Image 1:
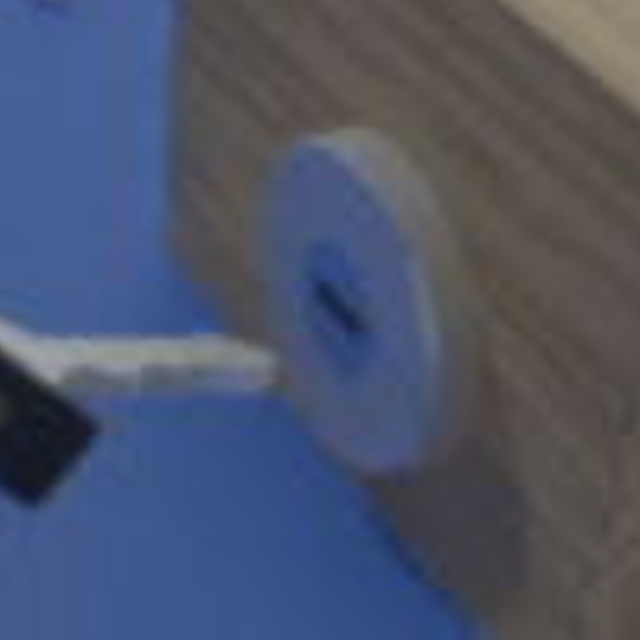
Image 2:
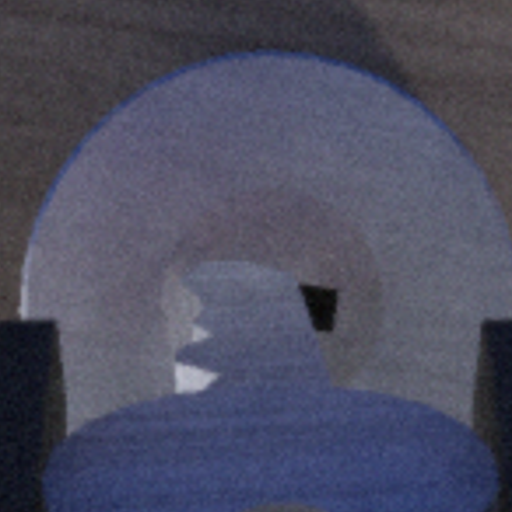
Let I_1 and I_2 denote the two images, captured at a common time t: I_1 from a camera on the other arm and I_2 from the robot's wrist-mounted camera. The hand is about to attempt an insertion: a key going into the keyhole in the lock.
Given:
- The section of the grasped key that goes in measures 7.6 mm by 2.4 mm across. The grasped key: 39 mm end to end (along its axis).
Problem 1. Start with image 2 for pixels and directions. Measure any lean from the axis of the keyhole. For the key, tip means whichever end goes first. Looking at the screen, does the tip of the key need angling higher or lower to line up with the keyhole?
Lower
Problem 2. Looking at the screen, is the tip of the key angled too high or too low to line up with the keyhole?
Too high
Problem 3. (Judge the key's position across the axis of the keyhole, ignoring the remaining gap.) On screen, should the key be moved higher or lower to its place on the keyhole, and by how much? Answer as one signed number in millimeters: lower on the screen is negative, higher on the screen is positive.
-1.4 mm
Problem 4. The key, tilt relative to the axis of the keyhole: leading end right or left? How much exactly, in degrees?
1.1° left
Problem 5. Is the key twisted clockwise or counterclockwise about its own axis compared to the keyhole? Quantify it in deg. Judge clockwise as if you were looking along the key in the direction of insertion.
10.7° counterclockwise
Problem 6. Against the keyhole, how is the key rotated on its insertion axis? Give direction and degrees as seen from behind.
Anticlockwise 10.7°
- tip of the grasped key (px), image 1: [266, 368]
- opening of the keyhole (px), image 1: [338, 309]
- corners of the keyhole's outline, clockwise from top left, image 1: [317, 274], [362, 323], [359, 346], [315, 297]
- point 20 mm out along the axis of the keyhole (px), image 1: [135, 367]
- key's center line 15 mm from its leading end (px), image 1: [110, 370]
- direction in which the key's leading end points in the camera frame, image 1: [0.88, -0.01, 0.48]
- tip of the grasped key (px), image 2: [222, 281]
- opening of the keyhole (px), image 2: [273, 301]
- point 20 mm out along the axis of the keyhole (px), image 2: [301, 316]
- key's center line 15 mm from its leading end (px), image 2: [242, 375]
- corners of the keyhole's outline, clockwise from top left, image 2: [213, 270], [338, 289], [333, 332], [206, 314]
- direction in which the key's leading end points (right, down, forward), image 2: [-0.09, -0.03, 1.00]
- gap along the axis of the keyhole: 9.2 mm
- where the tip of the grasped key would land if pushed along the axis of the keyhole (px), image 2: [215, 277]
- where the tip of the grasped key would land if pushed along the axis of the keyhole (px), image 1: [358, 341]
